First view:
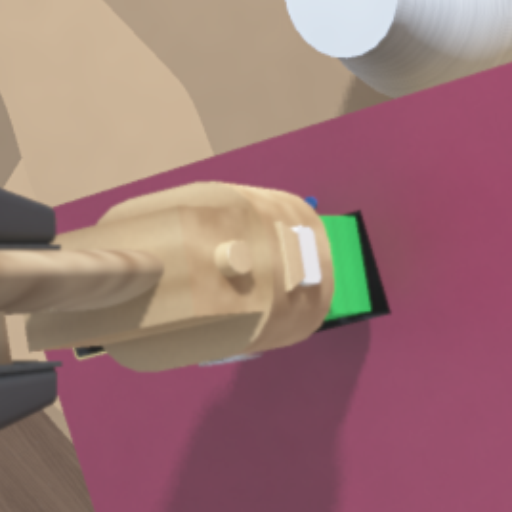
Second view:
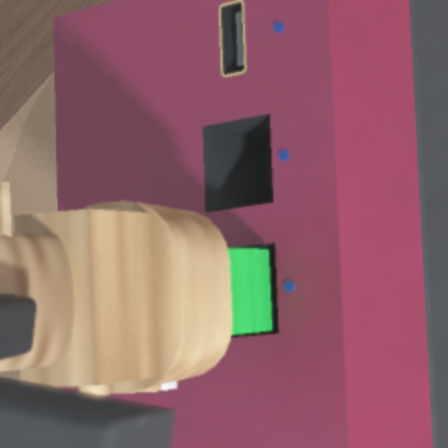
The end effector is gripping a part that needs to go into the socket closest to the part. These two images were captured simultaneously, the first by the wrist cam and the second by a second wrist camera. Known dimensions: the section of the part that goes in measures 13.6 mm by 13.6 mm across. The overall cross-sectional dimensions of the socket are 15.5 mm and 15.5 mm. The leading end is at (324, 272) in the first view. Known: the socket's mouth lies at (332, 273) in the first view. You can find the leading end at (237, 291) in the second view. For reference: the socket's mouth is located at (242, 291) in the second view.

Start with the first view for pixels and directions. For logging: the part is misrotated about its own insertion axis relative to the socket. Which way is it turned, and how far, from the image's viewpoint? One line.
clockwise 2.1 degrees
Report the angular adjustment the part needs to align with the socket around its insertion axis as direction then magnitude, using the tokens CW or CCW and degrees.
CCW 2.1
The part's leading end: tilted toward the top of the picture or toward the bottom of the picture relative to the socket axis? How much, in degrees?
8.3 degrees down
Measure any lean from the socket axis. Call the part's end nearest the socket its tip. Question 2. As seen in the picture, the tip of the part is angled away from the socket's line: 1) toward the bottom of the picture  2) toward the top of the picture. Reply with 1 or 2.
1
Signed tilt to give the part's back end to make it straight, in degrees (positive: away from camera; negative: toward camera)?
+3.3°
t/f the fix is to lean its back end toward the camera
false
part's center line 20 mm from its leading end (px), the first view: (223, 275)
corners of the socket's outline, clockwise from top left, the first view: (274, 234), (360, 209), (391, 313), (305, 335)
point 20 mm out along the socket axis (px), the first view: (231, 300)
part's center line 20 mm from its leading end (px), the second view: (154, 295)
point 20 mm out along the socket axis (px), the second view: (145, 289)
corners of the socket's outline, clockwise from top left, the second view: (206, 251), (275, 242), (279, 333), (209, 339)
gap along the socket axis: 2 mm
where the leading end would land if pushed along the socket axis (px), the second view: (244, 291)
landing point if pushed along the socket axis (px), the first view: (331, 270)
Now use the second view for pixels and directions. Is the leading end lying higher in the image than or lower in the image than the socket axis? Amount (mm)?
0 mm
